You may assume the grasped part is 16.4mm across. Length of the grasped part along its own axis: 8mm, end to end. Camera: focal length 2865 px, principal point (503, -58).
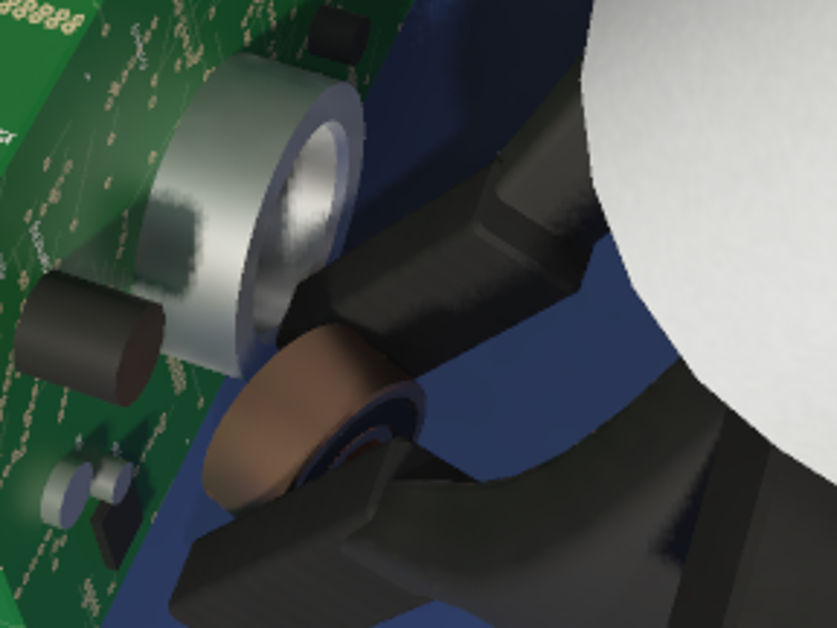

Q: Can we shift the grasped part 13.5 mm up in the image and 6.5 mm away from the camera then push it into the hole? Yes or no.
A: No. Tilt the grasped part's rear end 19.6 degrees up in the image and 9.5 degrees away from the camera, pivoting on its leading end. Then make that move, and guide it straight in.
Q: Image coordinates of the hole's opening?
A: (302, 232)
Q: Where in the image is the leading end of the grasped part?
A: (281, 412)
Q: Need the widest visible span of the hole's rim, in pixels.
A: 213
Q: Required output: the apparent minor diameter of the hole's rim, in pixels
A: 62
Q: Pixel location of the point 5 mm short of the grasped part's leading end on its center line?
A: (328, 452)
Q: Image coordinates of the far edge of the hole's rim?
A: (329, 244)
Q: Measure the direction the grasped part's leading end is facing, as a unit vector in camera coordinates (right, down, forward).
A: [-0.73, -0.53, 0.43]
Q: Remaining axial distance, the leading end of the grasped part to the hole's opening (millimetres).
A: 4.9 mm
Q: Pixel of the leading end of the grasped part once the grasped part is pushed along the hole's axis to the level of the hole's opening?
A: (223, 392)
